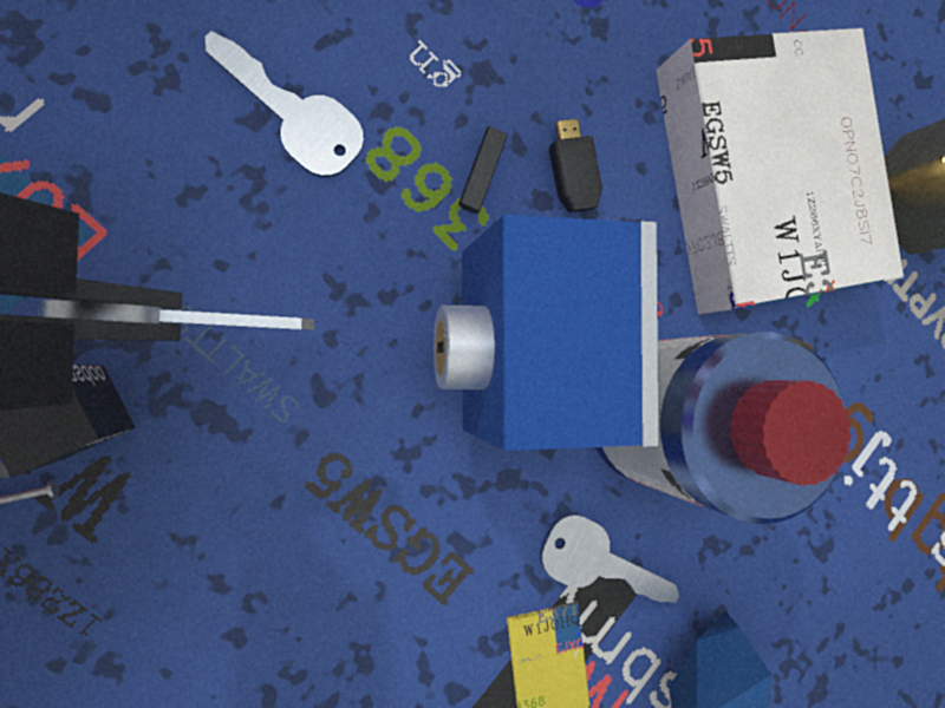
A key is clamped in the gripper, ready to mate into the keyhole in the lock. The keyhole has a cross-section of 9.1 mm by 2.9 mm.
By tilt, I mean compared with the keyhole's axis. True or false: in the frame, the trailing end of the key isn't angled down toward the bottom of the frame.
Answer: True
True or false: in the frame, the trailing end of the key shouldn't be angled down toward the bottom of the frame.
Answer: False
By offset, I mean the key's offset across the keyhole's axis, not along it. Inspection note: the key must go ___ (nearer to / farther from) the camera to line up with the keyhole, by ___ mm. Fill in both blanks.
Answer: Farther from, 4.9 mm
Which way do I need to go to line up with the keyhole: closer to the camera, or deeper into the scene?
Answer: Deeper into the scene.
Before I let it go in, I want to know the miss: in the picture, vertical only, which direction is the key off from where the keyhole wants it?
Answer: Up
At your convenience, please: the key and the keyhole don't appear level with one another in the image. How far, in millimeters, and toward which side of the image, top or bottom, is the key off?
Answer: Toward the top, 5.3 mm
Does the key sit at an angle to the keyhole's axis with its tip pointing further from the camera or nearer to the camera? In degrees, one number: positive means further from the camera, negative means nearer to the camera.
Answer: 3
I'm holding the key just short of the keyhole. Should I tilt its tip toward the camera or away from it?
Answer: Toward the camera.
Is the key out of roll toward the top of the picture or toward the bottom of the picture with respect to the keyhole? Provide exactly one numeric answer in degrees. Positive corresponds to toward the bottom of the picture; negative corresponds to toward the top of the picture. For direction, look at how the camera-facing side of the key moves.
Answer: 3
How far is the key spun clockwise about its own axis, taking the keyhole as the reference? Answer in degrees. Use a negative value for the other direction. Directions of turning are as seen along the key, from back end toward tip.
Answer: 3
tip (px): [314, 324]
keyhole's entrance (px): [440, 347]
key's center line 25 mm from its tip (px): [199, 318]
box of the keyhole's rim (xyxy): [437, 341, 443, 353]
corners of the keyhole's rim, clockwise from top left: [437, 342], [443, 341], [443, 352], [437, 353]
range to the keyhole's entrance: 15.7 cm
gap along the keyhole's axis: 31.3 mm
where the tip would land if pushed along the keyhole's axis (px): [443, 326]
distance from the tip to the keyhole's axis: 7.2 mm
